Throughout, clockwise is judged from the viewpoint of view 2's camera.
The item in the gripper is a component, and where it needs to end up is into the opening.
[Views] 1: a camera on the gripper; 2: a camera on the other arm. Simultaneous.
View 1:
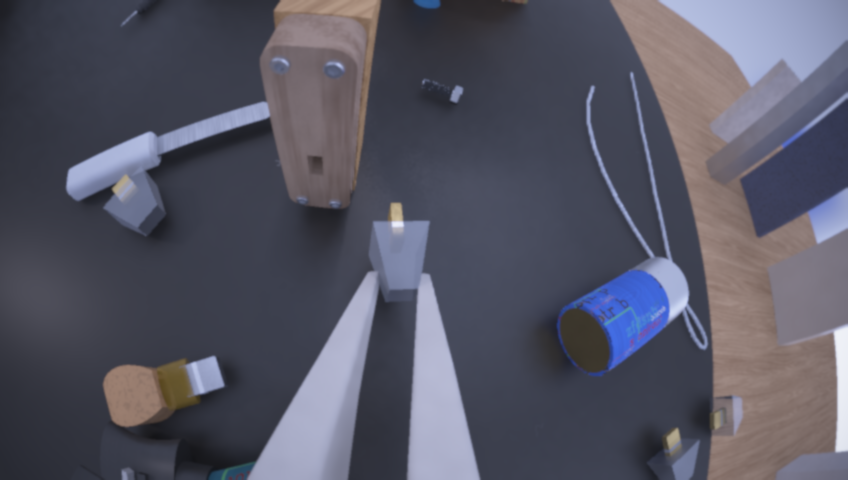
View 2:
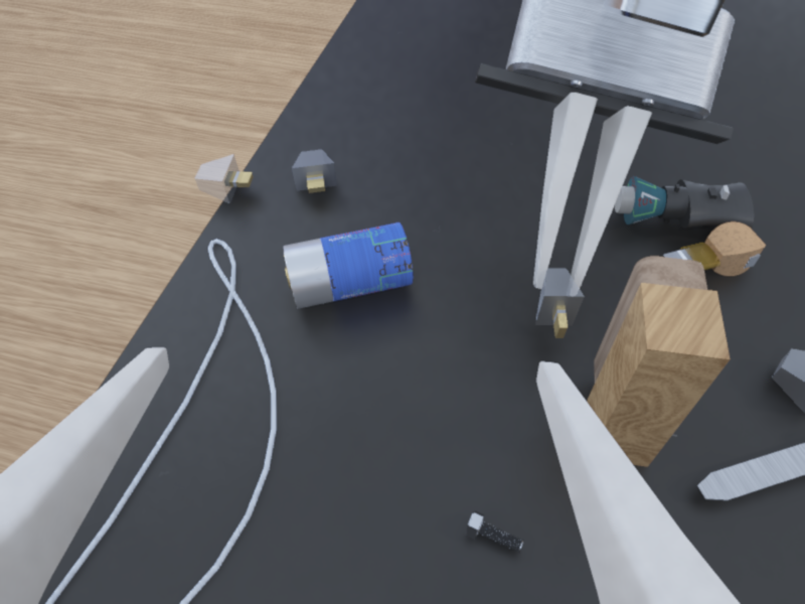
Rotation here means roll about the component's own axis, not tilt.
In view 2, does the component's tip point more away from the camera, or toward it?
toward
